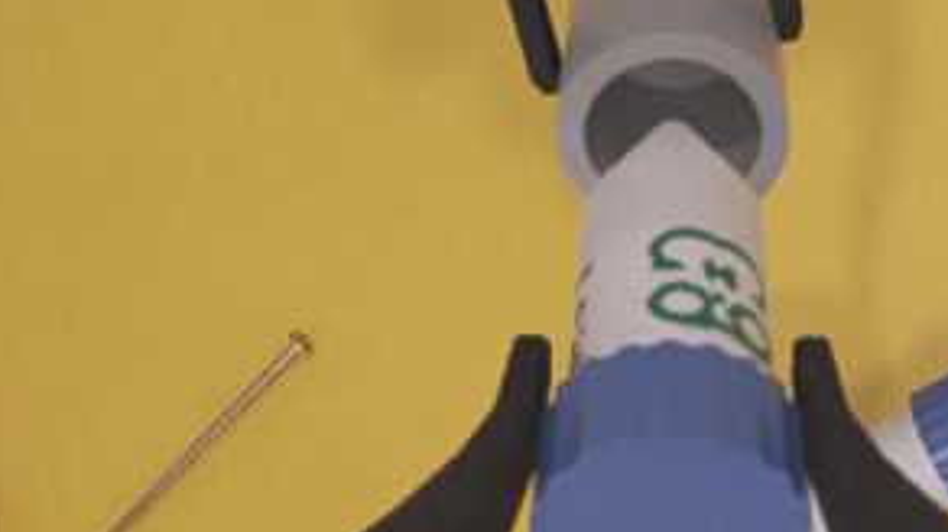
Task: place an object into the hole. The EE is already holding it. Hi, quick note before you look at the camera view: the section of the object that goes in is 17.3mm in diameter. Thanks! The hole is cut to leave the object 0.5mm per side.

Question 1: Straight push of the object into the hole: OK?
Yes. It's lined up and straight, so push it straight in.
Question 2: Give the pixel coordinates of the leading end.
(673, 138)
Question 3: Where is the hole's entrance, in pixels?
(672, 135)
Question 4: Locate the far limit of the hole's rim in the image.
(672, 209)
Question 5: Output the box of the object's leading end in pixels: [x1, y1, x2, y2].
[652, 120, 693, 156]
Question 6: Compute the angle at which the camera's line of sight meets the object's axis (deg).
33
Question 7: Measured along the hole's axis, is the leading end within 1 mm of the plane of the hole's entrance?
Yes
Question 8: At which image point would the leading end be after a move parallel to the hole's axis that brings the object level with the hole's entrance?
(673, 136)
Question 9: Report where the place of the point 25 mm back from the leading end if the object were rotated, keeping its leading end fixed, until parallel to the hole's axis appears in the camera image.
(672, 288)
